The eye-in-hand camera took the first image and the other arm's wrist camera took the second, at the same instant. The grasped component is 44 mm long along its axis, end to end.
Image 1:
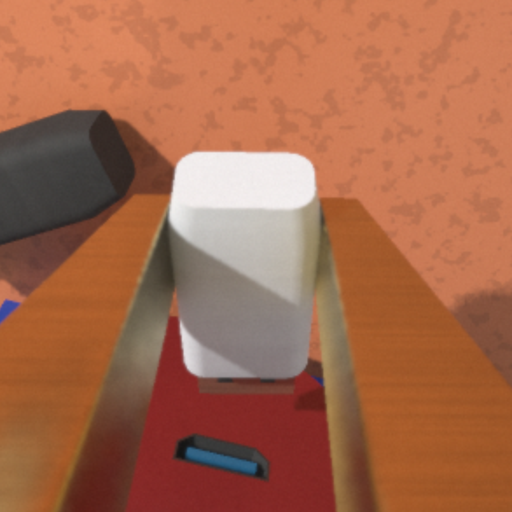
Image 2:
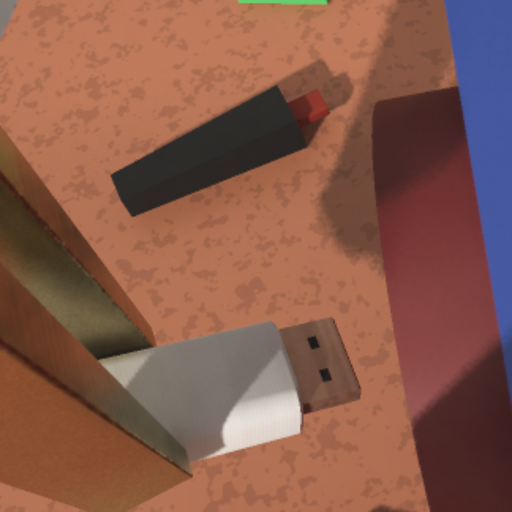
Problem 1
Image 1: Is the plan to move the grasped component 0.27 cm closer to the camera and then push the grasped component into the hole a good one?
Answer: Not yet. Swing the grasped component's rear end 10 degrees right and 19 degrees farther from the camera, pivoting on its leading end. Turn it 6 degrees clockwise, as seen from its rear end. Then make that move, and guide it straight in.
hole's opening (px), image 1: [223, 455]
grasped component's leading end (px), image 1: [247, 380]
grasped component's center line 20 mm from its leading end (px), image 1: [246, 305]
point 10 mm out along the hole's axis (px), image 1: [238, 411]
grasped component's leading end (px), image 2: [346, 360]
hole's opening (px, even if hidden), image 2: [432, 335]
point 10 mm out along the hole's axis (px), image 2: [366, 348]
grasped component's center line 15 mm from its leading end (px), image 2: [247, 385]
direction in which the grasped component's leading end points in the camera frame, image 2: [0.90, -0.19, 0.38]
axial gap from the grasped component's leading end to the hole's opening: 1.36 cm
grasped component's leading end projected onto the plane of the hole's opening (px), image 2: [435, 343]
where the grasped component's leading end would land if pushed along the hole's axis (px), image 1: [225, 441]
